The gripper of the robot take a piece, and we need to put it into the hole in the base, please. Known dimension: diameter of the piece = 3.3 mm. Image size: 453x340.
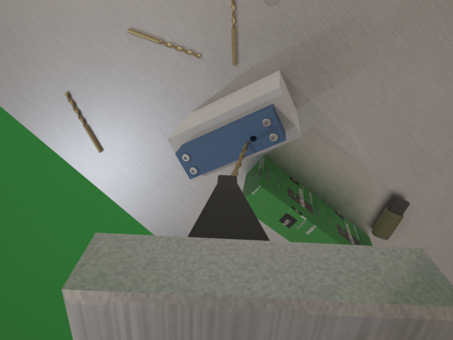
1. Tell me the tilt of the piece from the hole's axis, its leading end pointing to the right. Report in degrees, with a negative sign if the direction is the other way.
5
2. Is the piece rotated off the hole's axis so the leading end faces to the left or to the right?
Right
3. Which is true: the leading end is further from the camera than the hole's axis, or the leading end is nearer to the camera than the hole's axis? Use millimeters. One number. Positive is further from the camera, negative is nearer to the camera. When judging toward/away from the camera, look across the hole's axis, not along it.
3.0
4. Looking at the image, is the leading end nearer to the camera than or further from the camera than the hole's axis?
Further
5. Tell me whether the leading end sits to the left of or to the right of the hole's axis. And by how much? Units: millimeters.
Left, 2.6 mm
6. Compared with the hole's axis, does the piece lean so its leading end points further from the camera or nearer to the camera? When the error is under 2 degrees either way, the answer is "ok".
Nearer
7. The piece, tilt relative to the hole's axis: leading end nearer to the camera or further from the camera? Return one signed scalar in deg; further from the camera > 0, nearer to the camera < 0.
-10
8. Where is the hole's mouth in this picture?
(253, 139)
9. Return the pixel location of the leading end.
(247, 143)
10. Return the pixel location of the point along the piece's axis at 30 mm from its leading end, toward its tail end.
(235, 171)
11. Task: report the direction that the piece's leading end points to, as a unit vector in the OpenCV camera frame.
[0.25, -0.55, 0.80]
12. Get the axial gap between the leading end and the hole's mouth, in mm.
0.4 mm
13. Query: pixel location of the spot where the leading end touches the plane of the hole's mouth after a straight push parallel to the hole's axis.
(247, 142)
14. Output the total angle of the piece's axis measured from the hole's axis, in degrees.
11 degrees
